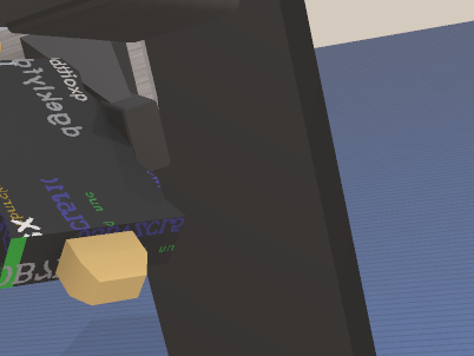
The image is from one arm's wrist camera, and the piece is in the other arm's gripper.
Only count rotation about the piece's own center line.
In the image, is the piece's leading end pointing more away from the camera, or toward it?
Toward
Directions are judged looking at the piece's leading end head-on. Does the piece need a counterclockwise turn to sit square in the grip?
Yes
